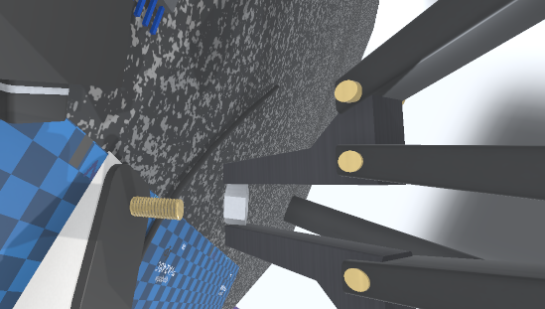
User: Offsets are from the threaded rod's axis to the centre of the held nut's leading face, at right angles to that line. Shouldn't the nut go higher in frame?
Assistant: No

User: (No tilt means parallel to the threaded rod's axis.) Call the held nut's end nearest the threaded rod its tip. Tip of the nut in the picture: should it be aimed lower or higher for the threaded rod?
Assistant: lower

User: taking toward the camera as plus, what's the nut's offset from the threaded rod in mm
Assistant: -3.8 mm

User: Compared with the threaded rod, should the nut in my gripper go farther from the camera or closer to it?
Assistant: It should go closer to the camera.

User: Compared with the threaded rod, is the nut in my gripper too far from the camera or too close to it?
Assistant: It's too far from the camera.
